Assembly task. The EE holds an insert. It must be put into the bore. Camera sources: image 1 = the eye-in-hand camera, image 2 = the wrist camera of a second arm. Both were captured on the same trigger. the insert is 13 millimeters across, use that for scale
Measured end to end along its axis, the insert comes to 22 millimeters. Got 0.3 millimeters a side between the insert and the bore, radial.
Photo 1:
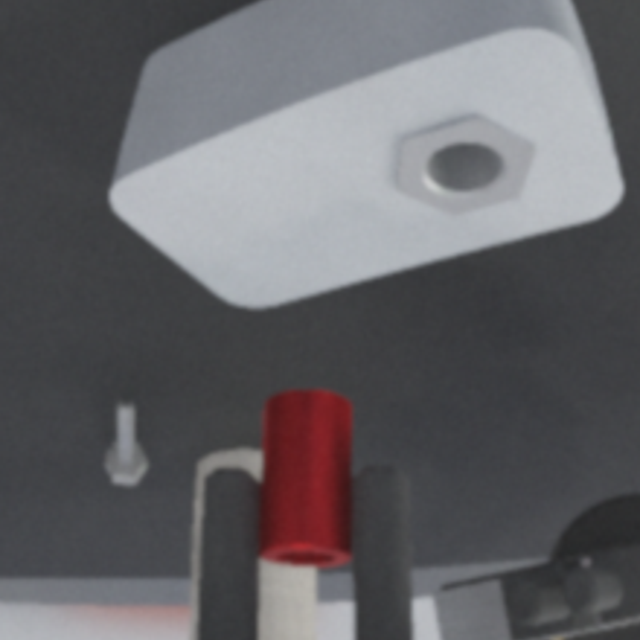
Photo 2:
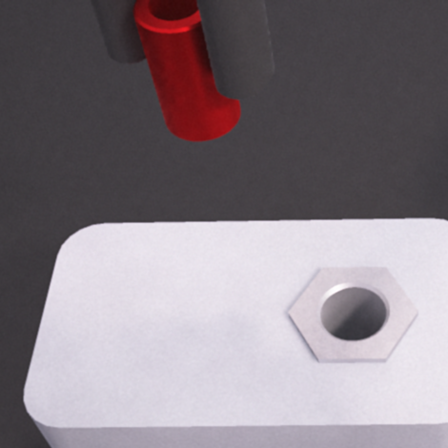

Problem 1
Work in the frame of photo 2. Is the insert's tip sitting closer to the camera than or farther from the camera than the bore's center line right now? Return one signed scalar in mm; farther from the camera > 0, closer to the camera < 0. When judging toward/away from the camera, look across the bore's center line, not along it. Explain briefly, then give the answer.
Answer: Photo 2: leading end at (202, 114), bore at (353, 311)
Photo 1: leading end at (308, 407), bore at (464, 170)
Let g be the gap along the axis, d the offset away from photo 2's camera, and s the offset to the right in photo 2
s ≈ -21.1 mm
In photo 2 it looks 36.0 mm out along the axis: 0.59 g + 0.8 d + 0.07 s = 36.0
In photo 1 it looks 31.7 mm out along the axis: 0.76 g - 0.57 d - 0.31 s = 31.7
Solving: g = 43.9 mm, d = 14.4 mm
Final answer: 14.4
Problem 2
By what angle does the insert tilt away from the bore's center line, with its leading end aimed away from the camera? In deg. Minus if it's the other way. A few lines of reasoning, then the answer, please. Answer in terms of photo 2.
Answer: If it were straight, the insert would be seen about 49° from end-on
It's seen about 49° from end-on
Its rear end leans 49 - 49 = 0°
Final answer: 0
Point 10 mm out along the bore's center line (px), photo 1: (468, 215)
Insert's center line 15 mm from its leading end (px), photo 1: (306, 506)
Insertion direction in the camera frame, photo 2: [0.02, 0.56, 0.83]
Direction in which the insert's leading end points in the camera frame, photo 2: [0.03, 0.56, 0.83]
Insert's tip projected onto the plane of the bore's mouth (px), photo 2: (241, 273)
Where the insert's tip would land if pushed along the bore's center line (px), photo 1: (318, 175)
